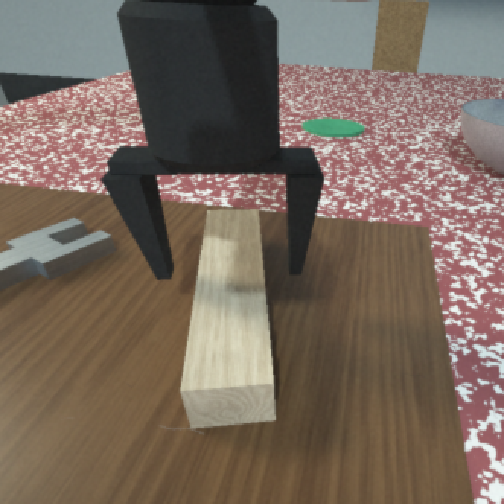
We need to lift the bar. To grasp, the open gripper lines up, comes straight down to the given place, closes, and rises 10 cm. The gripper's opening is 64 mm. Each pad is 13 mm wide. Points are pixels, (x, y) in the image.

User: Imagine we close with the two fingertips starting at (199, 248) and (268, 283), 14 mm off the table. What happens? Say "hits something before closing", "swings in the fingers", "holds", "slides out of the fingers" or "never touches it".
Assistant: hits something before closing
